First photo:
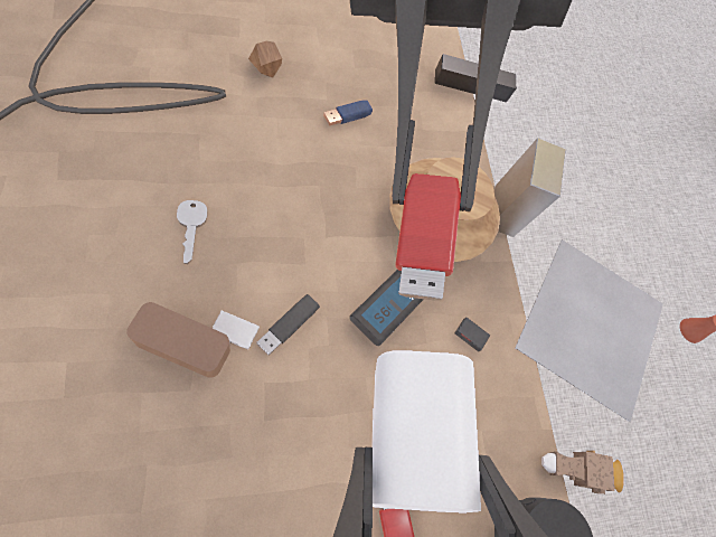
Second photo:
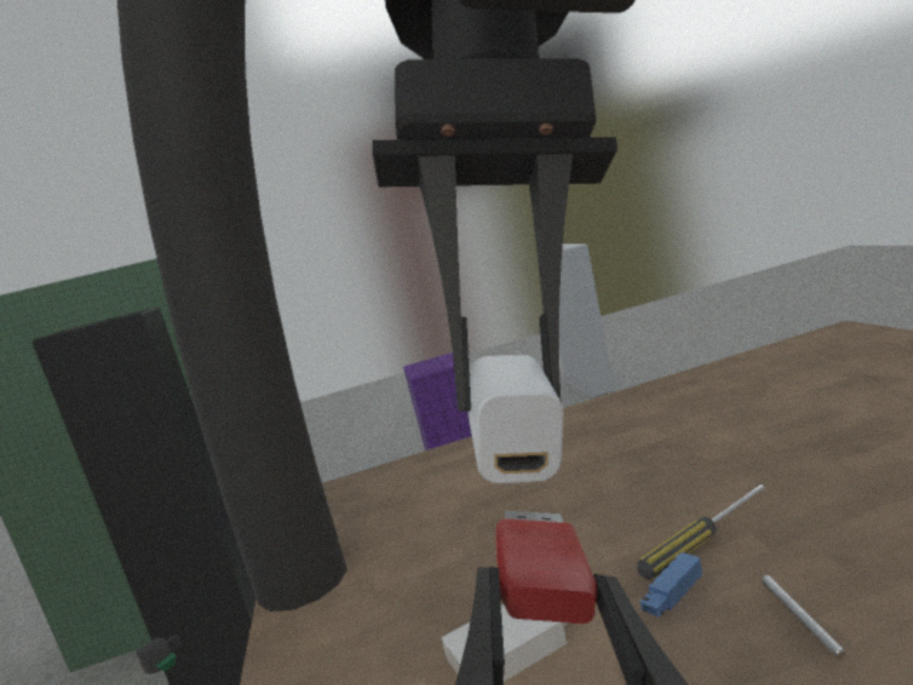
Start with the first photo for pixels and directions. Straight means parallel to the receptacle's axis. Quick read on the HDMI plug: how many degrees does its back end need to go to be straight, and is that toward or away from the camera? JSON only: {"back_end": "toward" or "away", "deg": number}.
{"back_end": "away", "deg": 12}
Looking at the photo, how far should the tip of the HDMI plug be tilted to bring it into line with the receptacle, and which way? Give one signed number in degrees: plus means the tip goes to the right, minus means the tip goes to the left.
7°
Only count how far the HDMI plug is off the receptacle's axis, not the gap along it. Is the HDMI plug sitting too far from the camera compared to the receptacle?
Yes
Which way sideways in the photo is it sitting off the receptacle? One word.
right
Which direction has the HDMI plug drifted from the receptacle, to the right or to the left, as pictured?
It has drifted to the right.
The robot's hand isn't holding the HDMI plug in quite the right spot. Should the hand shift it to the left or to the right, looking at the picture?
It should shift it to the left.
